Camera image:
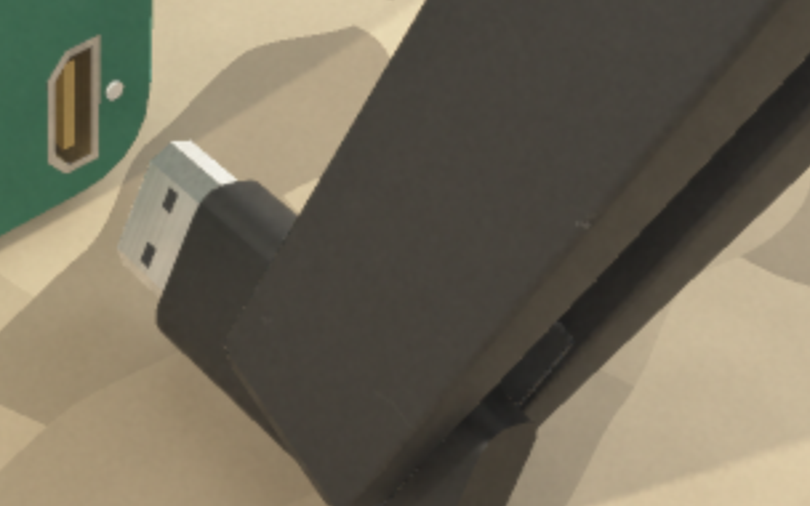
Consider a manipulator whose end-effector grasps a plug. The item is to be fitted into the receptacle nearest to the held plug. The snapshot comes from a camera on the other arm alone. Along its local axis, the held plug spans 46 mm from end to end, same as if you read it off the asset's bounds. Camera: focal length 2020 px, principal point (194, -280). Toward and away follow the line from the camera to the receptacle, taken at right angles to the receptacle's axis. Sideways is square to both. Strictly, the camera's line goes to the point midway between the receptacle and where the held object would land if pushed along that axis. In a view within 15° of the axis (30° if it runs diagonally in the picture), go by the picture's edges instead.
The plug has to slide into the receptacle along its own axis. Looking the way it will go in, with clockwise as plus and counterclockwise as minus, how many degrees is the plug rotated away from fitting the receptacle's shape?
+24°
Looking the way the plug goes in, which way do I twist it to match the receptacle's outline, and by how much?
Counterclockwise, 24°
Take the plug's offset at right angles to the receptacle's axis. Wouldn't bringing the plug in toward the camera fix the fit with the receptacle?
Yes
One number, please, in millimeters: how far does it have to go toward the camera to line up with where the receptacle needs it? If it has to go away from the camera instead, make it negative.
+2.9 mm
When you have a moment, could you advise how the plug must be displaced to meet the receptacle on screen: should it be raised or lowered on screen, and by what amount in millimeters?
Raised, 2.1 mm
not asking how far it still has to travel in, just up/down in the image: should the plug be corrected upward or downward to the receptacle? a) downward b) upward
b
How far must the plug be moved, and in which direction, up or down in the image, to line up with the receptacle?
2.1 mm up
